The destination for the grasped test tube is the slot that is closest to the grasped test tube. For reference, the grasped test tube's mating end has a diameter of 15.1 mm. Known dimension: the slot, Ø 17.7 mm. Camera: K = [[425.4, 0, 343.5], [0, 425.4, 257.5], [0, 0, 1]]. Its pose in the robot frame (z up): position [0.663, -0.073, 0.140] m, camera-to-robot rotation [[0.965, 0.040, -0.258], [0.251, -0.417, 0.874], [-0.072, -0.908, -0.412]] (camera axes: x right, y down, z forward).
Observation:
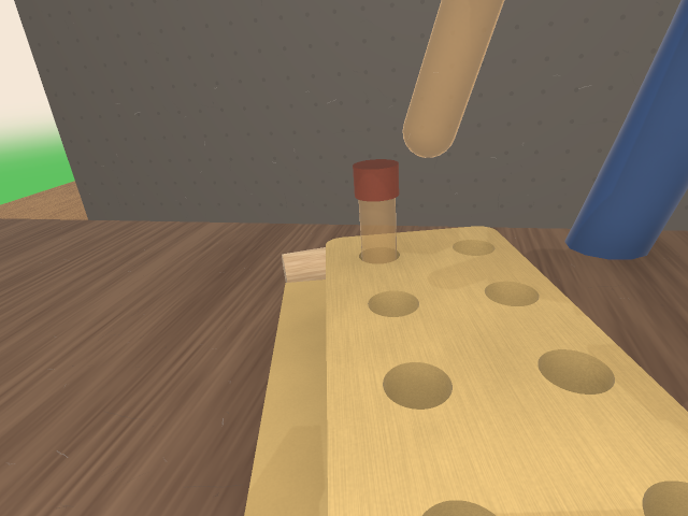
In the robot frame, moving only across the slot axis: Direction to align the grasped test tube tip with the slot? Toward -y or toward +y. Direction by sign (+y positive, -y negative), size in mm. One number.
-0.9
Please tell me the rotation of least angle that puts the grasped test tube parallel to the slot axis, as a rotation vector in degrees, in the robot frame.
[3, -18, 0]
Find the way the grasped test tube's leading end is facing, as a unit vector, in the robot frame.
[-0.31, -0.05, -0.95]
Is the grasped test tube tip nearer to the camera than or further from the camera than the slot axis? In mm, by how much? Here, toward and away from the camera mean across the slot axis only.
0.3 mm nearer
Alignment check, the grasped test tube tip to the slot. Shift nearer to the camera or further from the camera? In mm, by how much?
0.3 mm further
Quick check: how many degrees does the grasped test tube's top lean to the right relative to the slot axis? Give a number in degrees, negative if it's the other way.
+18
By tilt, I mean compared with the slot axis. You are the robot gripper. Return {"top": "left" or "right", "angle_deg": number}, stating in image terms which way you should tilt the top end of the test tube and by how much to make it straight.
{"top": "left", "angle_deg": 18}
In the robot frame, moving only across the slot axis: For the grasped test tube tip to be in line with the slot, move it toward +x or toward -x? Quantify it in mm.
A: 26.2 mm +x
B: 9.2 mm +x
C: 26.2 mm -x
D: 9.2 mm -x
D
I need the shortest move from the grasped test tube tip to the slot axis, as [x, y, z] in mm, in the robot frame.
[-9.2, -0.9, 0.0]
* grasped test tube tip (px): (420, 156)
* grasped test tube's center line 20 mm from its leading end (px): (444, 84)
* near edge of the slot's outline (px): (392, 317)
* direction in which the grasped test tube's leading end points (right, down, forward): [-0.25, 0.87, 0.43]
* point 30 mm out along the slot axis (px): (391, 221)
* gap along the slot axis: 50.2 mm
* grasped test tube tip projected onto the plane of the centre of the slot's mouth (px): (420, 303)
